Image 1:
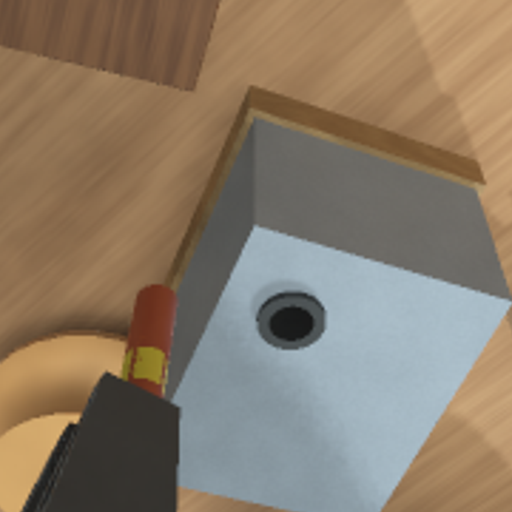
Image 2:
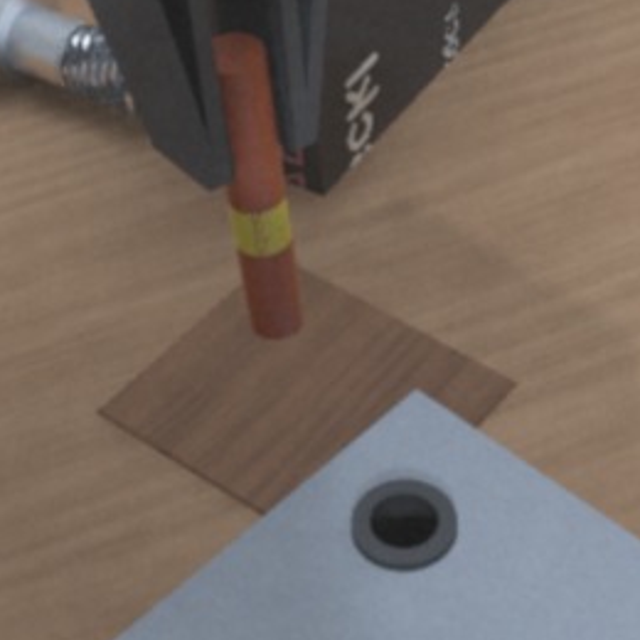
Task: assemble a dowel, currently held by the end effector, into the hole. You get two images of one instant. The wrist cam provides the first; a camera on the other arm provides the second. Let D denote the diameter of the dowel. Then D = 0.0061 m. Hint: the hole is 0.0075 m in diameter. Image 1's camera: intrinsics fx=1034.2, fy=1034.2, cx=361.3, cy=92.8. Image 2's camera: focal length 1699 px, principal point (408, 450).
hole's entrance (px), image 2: (404, 520)
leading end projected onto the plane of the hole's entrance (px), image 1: (162, 258)
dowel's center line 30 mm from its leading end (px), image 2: (241, 105)
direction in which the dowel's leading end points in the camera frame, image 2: [0.06, 0.63, 0.77]
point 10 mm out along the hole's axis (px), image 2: (402, 461)

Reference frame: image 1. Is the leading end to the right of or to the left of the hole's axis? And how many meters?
left, 0.0210 m

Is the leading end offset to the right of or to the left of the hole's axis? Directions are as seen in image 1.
left

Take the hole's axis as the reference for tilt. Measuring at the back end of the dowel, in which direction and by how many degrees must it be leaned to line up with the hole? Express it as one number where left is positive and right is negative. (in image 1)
-2°

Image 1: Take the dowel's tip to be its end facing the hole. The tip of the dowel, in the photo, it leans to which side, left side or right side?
right
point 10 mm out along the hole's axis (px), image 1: (293, 367)
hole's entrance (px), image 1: (291, 323)

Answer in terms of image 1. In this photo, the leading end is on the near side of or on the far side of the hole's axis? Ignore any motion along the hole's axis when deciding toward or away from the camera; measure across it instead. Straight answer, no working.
near side

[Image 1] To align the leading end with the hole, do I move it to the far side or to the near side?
far side
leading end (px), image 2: (277, 319)
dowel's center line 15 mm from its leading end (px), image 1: (144, 374)
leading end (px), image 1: (156, 300)
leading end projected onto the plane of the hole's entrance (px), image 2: (283, 379)

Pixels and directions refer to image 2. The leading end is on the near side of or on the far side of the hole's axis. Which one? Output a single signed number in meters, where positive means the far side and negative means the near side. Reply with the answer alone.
0.0216
